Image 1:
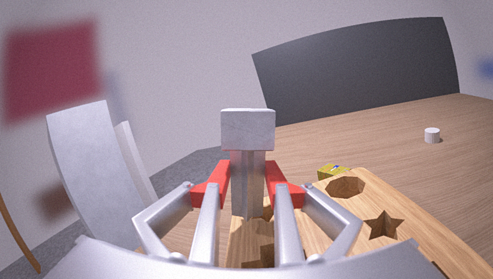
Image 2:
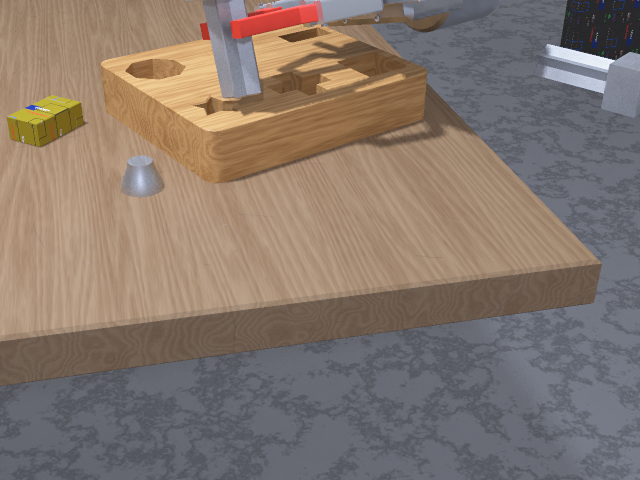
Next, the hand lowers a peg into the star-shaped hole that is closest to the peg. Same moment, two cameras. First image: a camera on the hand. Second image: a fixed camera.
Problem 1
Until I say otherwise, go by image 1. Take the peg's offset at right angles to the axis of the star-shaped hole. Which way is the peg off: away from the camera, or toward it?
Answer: toward
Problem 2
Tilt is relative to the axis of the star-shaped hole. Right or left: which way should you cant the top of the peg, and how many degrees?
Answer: Left, 16.6 degrees
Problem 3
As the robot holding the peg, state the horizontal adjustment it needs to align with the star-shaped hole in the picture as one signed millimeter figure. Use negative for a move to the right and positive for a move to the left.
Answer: -17.3 mm
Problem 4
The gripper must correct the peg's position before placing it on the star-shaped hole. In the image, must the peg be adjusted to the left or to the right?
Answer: To the right
